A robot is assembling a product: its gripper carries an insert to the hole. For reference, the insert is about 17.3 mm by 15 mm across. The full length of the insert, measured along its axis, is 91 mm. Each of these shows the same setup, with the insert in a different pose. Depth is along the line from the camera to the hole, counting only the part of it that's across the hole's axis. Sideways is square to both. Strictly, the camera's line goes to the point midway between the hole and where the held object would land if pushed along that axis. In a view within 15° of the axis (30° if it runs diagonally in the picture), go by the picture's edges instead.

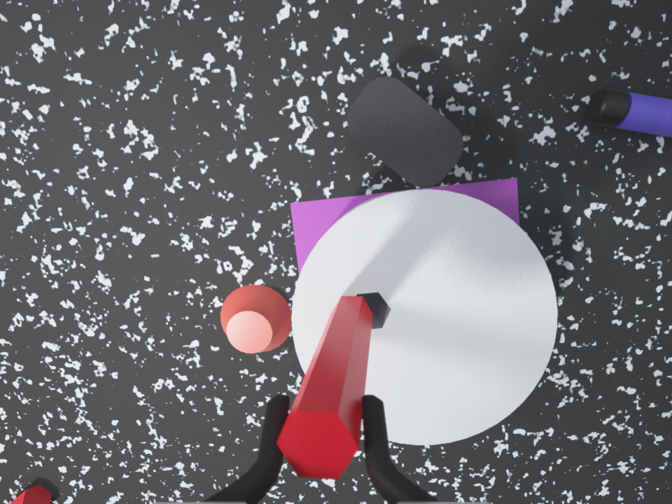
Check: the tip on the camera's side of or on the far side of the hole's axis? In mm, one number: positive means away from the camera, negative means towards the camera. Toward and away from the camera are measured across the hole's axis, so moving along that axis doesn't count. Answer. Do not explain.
+0.9

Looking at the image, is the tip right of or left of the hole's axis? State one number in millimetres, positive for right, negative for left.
-7.3

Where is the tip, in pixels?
[351, 313]

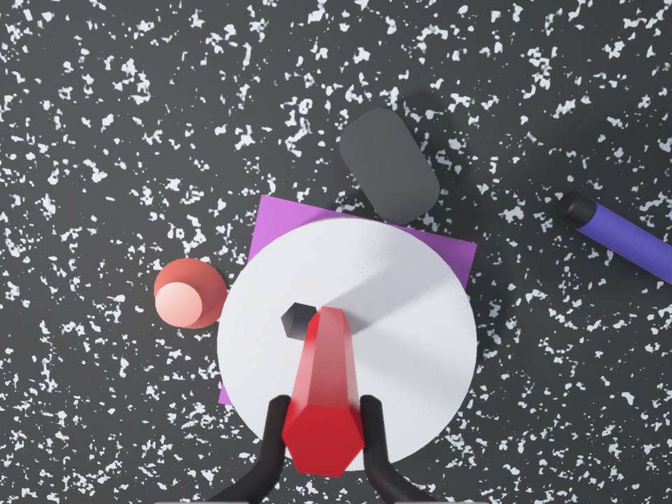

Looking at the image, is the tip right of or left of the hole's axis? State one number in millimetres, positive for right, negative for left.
+11.8

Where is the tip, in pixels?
[329, 325]

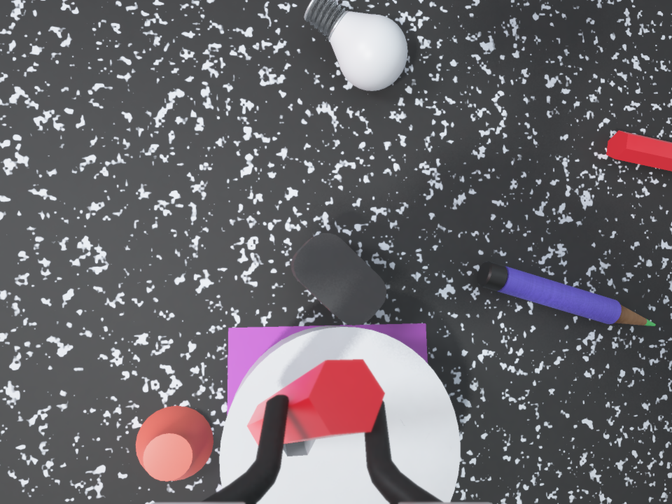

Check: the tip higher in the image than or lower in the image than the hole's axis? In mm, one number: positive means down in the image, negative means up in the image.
-10.6

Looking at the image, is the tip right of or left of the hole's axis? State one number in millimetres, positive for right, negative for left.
-12.6

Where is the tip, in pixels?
[269, 424]

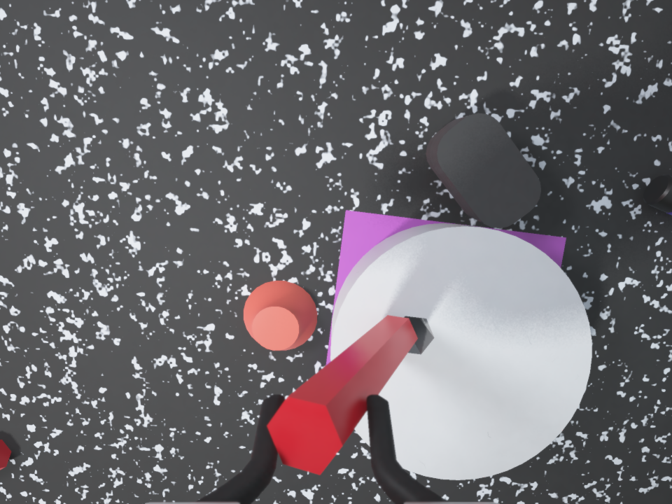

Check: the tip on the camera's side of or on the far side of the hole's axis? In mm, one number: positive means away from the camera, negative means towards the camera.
-4.5

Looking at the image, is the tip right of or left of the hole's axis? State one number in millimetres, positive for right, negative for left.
-5.9

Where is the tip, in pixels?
[396, 334]

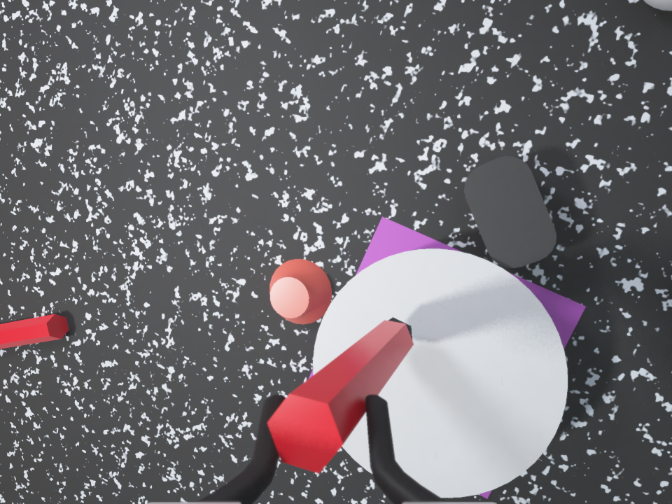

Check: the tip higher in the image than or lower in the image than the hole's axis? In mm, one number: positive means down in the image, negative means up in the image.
-1.9

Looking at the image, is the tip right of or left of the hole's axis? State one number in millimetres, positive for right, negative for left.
+0.9

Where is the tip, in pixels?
[392, 340]

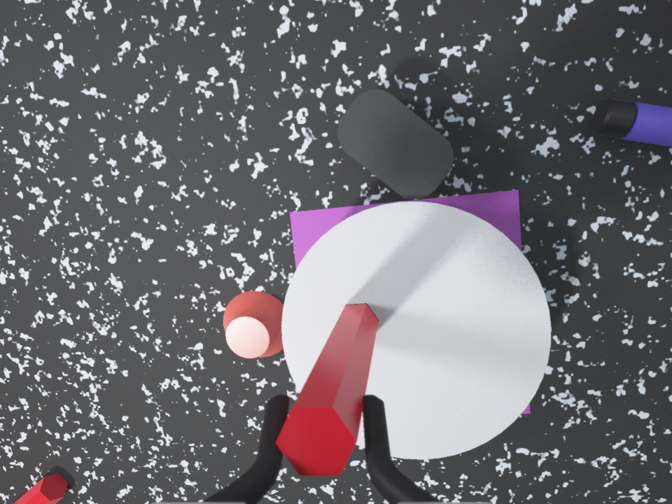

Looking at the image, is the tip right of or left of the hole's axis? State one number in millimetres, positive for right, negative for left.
-0.1

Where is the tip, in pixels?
[357, 322]

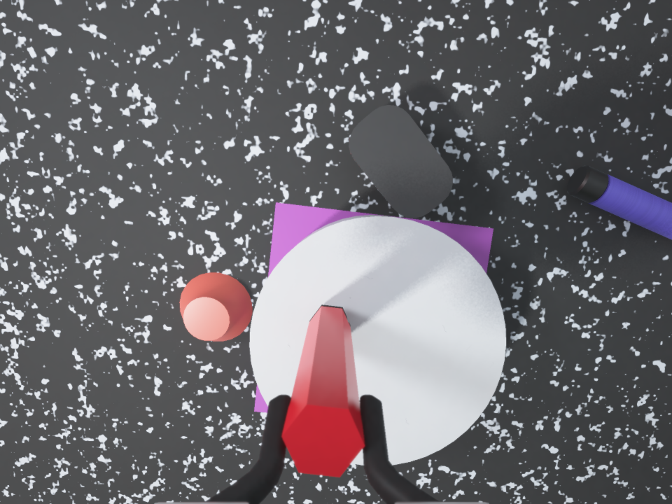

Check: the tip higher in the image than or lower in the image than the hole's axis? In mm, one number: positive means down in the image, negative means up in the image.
-0.1

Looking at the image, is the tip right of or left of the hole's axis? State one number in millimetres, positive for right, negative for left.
-0.1

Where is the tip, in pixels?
[329, 325]
